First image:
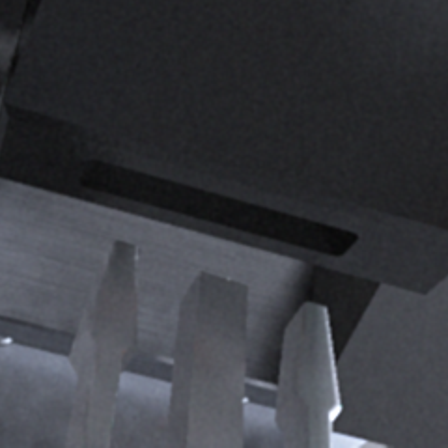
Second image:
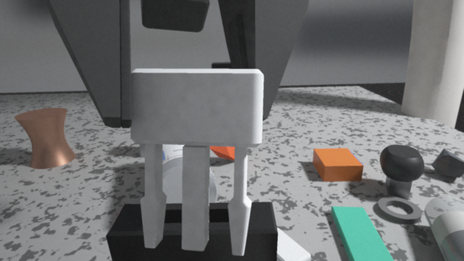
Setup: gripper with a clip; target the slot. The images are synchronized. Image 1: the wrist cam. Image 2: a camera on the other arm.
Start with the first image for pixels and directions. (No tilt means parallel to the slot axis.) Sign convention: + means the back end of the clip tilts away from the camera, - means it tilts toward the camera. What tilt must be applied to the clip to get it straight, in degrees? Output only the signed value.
+18
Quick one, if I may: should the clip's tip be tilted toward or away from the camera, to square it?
Toward
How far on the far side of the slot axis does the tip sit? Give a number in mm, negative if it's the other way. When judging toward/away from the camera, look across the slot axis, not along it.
13.9
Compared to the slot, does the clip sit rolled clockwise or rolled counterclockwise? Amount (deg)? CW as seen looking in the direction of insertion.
7° clockwise
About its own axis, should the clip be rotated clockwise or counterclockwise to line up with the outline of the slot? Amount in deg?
7° counterclockwise
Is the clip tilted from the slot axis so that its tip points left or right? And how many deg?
6° left
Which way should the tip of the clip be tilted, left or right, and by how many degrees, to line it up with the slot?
Right, 6 degrees
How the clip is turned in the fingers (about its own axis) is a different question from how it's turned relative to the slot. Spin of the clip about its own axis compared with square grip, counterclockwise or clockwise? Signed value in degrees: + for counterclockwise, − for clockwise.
-28
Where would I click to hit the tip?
(213, 290)
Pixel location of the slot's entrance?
(219, 209)
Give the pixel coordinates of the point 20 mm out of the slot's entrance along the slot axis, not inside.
(175, 425)
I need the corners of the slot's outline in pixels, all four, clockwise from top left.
(87, 157), (362, 234), (341, 258), (77, 185)
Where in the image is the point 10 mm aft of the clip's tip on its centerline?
(208, 373)
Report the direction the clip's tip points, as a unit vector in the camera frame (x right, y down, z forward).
[-0.03, -0.52, 0.85]
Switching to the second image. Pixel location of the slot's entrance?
(190, 215)
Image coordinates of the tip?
(195, 246)
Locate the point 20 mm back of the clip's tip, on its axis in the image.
(196, 165)
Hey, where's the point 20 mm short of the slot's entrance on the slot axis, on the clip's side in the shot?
(183, 154)
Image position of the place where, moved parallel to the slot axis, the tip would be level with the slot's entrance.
(196, 252)
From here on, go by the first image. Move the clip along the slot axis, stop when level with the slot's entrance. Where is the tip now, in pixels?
(217, 272)
